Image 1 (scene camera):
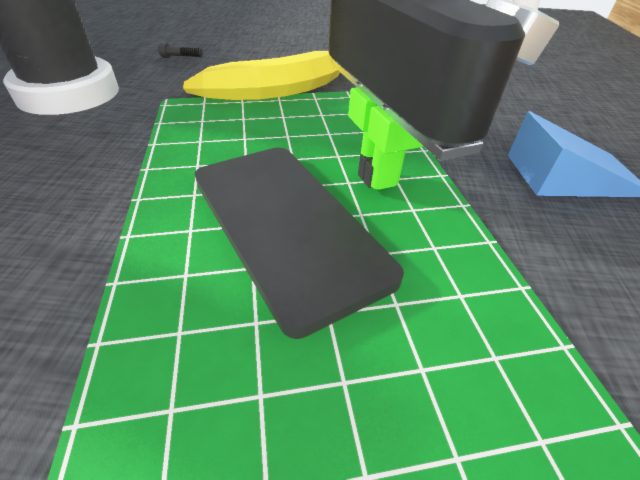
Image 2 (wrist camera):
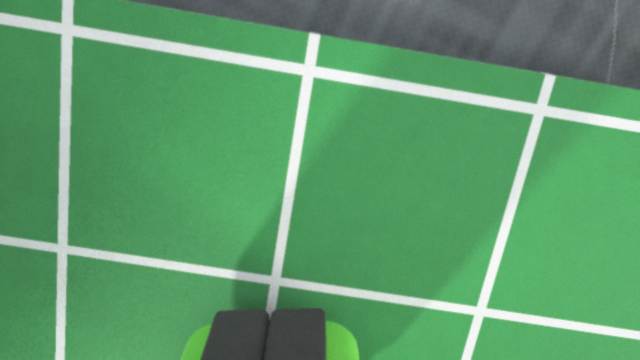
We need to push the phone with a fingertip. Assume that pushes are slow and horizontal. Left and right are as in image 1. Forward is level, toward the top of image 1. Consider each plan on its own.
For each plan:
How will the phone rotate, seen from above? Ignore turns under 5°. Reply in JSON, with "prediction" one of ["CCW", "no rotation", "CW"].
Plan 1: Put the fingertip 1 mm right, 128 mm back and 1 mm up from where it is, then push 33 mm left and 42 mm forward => {"prediction": "no rotation"}
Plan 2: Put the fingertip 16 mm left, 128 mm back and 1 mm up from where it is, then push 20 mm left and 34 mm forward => {"prediction": "no rotation"}
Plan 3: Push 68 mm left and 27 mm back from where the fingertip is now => {"prediction": "CCW"}
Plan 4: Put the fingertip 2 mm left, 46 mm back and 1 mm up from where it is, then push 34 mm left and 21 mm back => {"prediction": "CW"}
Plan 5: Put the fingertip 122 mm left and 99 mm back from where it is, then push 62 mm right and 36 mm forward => {"prediction": "CCW"}
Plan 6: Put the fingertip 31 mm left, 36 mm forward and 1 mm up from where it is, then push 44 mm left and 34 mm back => {"prediction": "CCW"}
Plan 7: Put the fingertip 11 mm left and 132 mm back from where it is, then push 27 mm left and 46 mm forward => {"prediction": "no rotation"}
